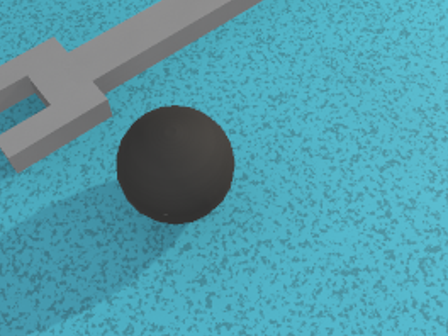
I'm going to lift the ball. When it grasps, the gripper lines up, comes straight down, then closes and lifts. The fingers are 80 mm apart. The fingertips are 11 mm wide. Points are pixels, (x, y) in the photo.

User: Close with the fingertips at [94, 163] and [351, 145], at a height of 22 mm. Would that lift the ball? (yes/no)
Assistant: yes
